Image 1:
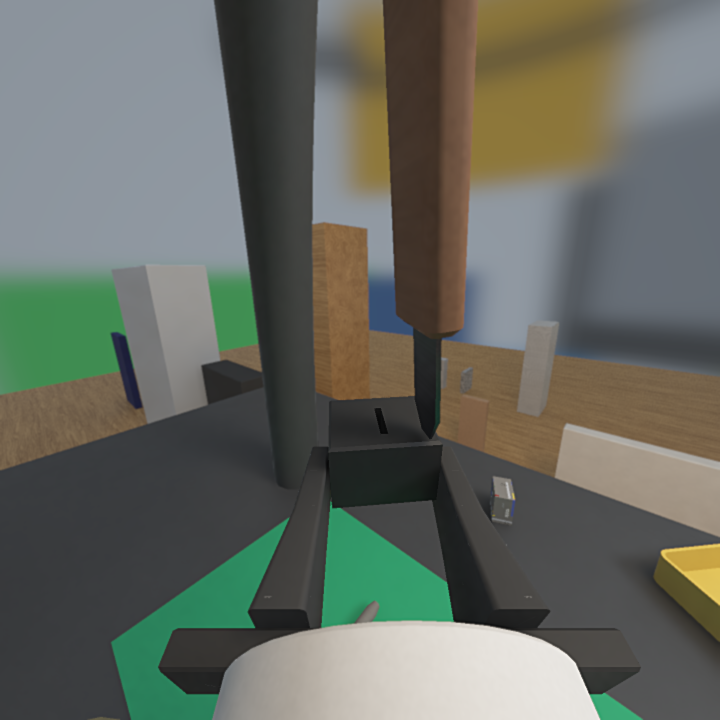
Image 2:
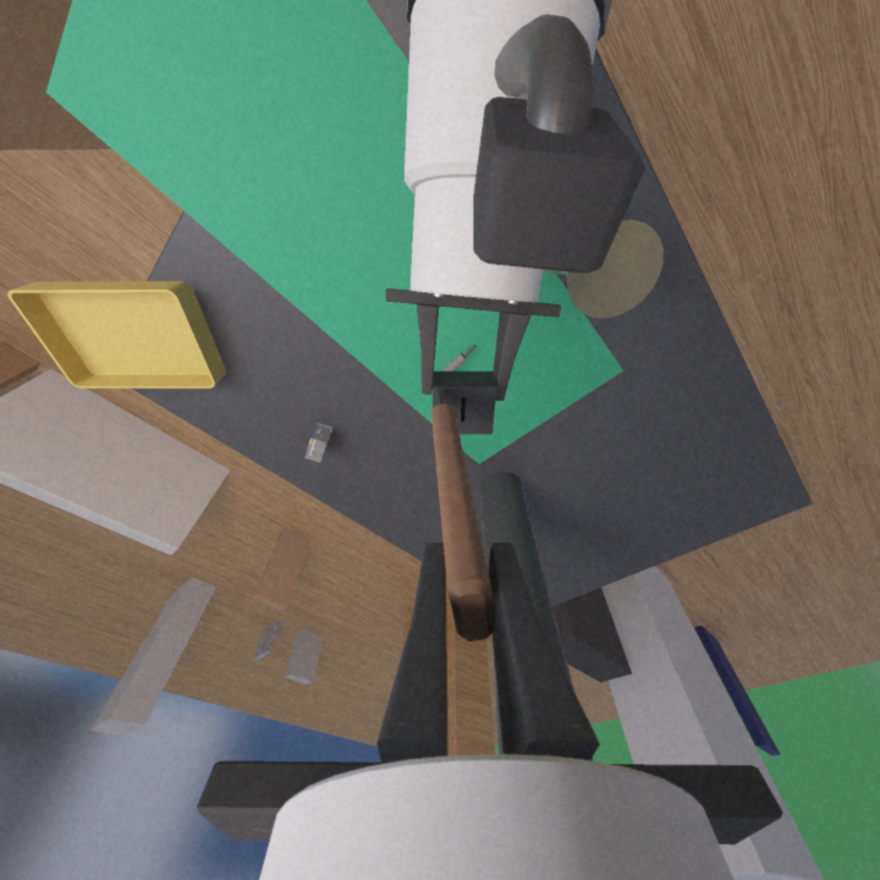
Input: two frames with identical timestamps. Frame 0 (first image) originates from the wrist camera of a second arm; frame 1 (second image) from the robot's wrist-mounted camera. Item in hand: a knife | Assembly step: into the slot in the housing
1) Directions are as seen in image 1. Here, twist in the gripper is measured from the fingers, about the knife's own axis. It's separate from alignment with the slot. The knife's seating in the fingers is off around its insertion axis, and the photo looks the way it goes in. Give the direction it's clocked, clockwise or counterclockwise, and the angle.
counterclockwise, 8°

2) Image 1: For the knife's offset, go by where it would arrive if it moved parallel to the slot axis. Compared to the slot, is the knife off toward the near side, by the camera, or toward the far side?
Toward the near side, 7 mm.

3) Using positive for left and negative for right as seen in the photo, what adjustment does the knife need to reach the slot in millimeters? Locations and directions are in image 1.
+14 mm

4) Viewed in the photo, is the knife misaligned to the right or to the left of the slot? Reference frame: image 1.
Right

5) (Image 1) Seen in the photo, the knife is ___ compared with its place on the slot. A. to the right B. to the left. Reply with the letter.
A

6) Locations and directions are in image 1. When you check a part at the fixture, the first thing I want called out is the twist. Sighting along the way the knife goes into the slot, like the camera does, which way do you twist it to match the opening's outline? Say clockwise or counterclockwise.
clockwise

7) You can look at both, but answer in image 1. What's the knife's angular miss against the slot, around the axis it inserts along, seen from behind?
8 degrees counterclockwise

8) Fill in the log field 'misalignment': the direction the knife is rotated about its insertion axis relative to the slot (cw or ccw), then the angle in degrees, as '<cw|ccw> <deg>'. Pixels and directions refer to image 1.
ccw 8

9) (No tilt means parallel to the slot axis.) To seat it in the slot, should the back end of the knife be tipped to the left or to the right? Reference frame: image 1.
right
